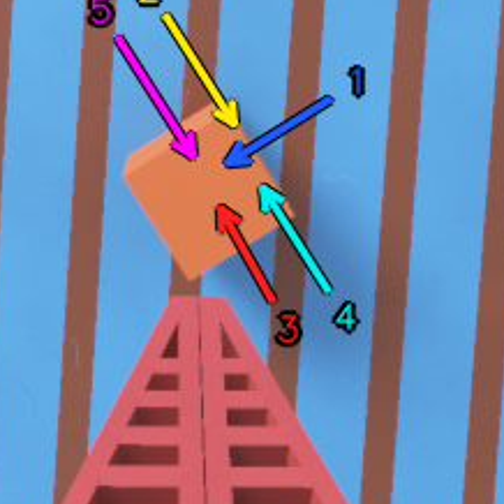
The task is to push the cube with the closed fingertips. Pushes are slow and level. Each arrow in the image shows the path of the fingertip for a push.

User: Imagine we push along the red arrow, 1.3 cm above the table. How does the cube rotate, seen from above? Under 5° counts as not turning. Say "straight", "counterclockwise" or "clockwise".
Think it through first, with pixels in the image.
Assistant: The push goes from (272, 300) to (220, 208).
In the image, it goes mostly up.
The center of mass is at (206, 184).
The push's line passes through the center of mass.
Pushing up, through the center of mass, slides it with almost no turn.
Answer: straight
